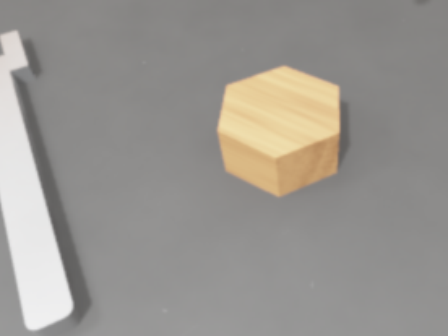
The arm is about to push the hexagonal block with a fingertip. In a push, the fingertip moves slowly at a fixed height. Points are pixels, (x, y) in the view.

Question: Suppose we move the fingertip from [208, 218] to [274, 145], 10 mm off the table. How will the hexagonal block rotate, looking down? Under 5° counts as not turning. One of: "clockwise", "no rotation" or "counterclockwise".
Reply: no rotation
